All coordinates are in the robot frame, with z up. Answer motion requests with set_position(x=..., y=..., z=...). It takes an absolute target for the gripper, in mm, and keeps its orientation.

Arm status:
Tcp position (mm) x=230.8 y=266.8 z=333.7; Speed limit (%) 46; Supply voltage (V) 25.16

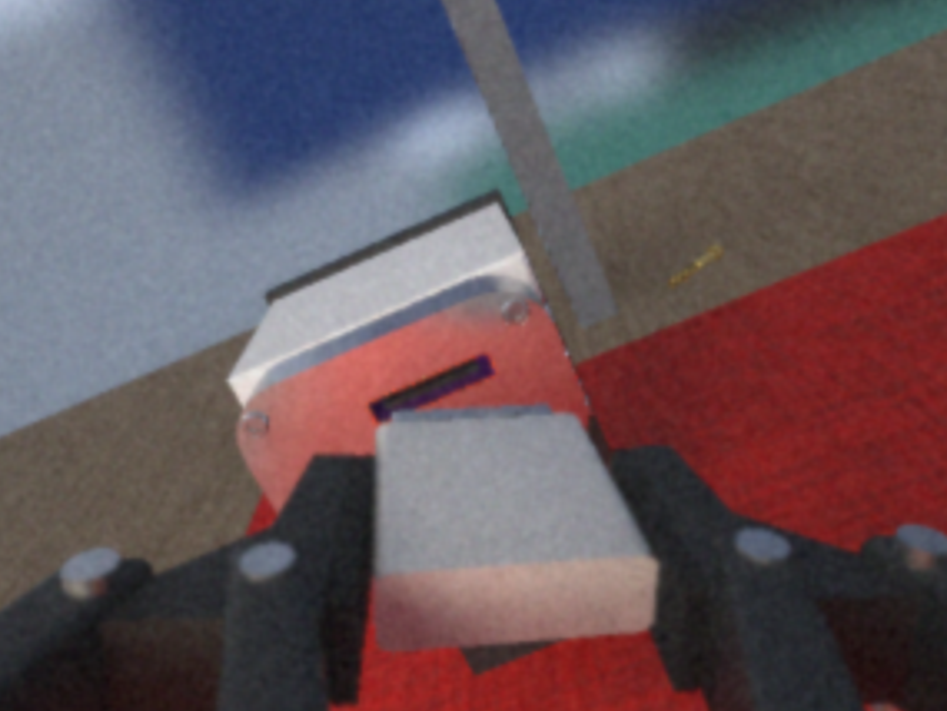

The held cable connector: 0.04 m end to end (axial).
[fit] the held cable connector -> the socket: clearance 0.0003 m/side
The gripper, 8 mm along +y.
set_position(x=230.8, y=274.8, z=333.7)
